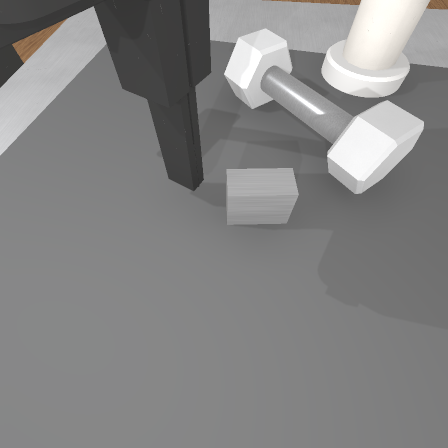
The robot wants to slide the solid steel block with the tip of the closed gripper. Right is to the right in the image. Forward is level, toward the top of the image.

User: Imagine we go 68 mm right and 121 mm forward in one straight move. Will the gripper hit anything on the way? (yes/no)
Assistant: yes
